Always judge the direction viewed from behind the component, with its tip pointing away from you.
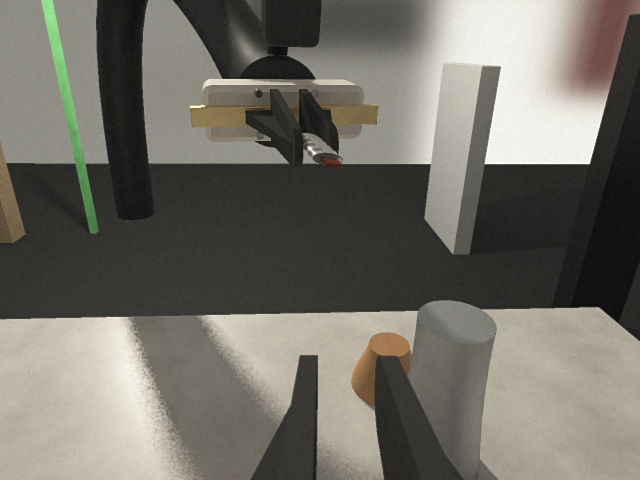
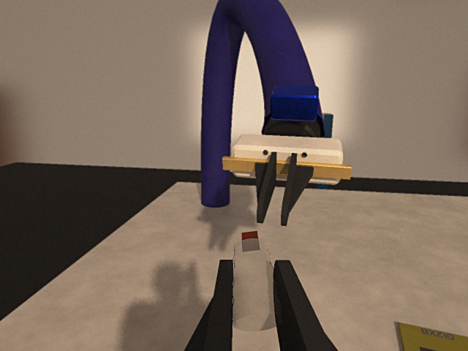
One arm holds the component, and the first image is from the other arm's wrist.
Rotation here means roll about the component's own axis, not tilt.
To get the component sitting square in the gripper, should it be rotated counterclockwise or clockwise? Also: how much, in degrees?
8° clockwise
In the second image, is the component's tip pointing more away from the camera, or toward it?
away
